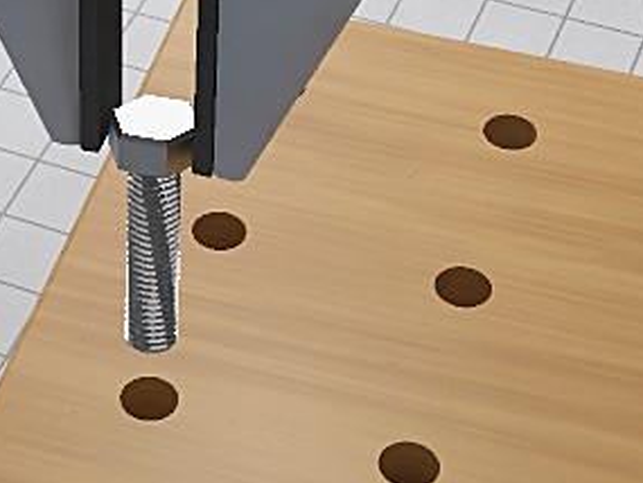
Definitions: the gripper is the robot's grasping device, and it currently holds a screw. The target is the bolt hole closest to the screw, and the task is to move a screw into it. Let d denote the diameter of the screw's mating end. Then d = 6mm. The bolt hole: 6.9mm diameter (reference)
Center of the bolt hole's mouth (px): (149, 398)
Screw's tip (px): (151, 338)
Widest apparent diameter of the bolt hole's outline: 59 px
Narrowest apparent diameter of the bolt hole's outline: 44 px
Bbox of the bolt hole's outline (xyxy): [120, 376, 178, 421]
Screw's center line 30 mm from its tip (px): (156, 117)
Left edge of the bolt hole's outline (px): (119, 397)
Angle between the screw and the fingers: 10°
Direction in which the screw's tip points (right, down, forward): [0.04, 0.84, 0.55]
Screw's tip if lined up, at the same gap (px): (150, 337)
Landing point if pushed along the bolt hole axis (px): (150, 400)
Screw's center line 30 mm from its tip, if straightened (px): (154, 148)
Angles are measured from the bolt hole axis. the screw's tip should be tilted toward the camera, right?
no
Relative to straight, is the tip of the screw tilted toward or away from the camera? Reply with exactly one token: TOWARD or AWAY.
TOWARD
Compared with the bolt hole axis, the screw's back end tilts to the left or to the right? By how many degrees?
0°
